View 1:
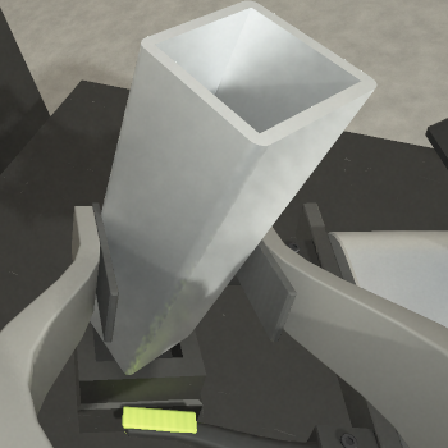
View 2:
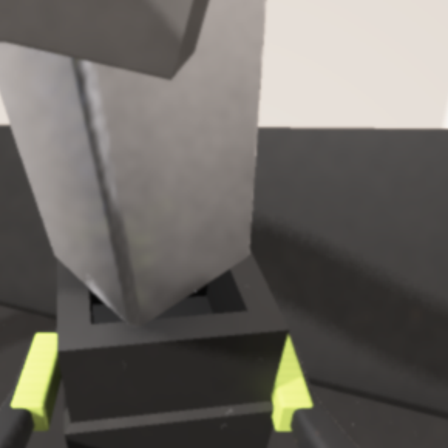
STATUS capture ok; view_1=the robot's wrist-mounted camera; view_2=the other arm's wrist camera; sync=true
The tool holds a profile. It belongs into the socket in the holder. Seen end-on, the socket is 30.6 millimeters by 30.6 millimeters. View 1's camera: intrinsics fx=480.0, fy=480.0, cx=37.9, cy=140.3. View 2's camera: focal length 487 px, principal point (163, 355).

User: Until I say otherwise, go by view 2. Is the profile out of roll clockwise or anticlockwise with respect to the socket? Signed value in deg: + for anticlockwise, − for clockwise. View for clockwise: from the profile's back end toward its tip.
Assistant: +30
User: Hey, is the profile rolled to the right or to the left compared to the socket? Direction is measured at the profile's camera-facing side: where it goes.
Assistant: Right
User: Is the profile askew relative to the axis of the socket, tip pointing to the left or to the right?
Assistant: Right
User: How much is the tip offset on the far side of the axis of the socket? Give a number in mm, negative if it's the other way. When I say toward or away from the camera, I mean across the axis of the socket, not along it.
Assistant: -0.5
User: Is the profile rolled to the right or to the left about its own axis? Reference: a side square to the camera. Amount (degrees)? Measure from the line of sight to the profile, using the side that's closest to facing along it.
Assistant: Right, 32 deg
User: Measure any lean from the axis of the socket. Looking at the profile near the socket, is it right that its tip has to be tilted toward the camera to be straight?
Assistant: Yes
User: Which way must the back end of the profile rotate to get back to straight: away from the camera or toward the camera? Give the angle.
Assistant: Away from the camera, 8°
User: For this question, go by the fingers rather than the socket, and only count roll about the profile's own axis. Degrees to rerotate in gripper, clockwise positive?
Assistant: +30°
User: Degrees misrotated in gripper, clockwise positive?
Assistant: -30°
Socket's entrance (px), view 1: (132, 318)
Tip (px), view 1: (134, 317)
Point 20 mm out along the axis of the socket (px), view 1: (135, 290)
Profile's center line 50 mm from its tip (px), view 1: (166, 250)
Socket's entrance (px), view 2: (159, 271)
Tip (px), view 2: (149, 251)
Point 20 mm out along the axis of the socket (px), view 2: (160, 181)
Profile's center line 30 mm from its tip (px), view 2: (128, 104)
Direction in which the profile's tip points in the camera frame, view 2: [0.08, 0.60, 0.79]
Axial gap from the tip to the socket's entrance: 5.2 mm
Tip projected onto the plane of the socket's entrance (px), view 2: (149, 272)
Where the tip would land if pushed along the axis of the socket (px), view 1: (134, 324)
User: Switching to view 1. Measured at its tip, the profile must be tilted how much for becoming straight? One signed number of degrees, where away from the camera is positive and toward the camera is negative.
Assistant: -5°
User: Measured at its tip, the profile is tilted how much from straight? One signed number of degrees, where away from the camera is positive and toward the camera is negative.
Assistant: +5°
